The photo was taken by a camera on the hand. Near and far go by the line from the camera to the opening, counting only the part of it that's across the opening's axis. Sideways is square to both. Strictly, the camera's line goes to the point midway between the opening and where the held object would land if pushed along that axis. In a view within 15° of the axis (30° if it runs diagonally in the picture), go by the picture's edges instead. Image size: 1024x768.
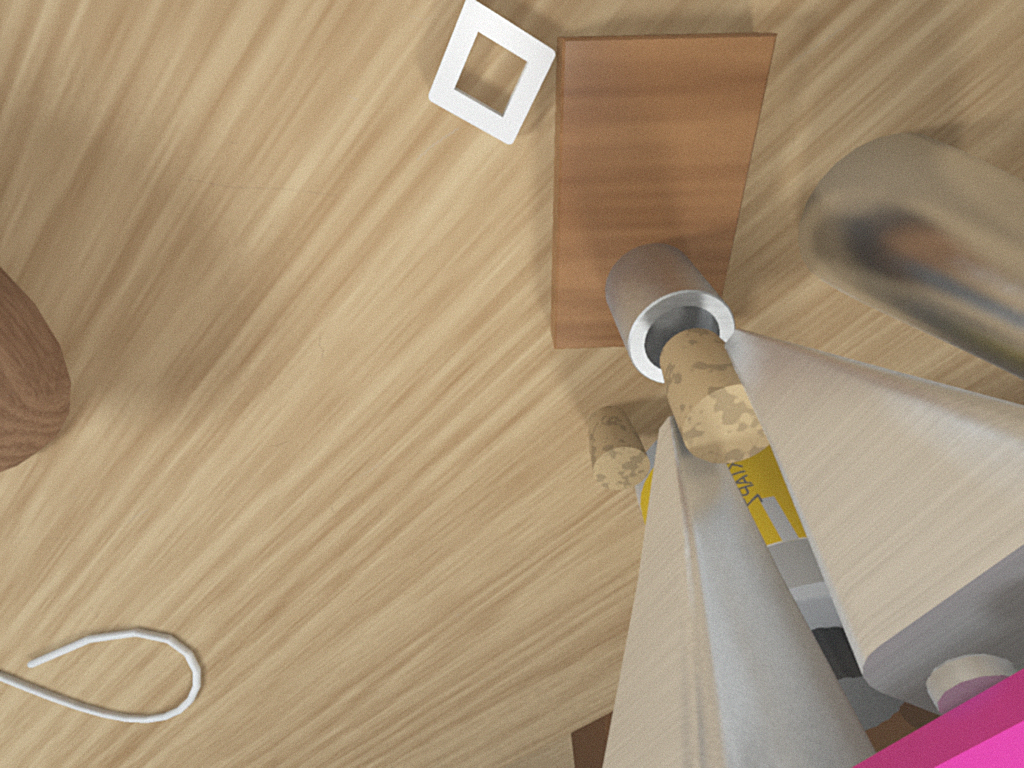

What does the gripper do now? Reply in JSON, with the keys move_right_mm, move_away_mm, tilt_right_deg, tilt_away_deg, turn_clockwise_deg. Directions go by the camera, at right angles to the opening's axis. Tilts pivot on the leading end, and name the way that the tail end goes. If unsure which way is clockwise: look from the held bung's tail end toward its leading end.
{"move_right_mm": 0.0, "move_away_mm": 0.0, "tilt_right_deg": 0, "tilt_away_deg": 0, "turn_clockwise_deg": 0}
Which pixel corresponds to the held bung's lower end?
(691, 356)
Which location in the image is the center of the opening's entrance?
(681, 340)
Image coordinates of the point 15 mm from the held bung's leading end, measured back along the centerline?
(716, 397)
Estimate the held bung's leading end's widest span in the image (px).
66
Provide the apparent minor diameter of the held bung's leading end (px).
51
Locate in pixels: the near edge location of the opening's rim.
(665, 312)
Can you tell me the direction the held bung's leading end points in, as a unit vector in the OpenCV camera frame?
[-0.03, -0.55, 0.83]
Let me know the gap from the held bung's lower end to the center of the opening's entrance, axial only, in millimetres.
7.0
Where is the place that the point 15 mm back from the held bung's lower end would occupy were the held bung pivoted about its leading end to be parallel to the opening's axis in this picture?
(716, 397)
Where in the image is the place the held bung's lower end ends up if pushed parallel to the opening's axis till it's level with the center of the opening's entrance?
(681, 340)
